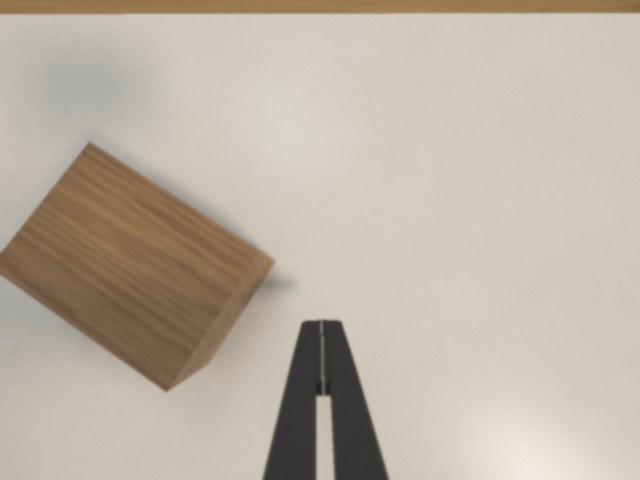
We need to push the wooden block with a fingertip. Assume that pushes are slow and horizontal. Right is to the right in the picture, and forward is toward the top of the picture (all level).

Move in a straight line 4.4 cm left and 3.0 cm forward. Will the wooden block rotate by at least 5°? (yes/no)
yes

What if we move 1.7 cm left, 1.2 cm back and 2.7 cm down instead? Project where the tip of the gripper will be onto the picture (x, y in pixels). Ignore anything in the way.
[289, 343]

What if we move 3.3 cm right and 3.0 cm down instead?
[384, 318]

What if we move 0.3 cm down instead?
[321, 325]

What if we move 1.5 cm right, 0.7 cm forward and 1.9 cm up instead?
[360, 311]
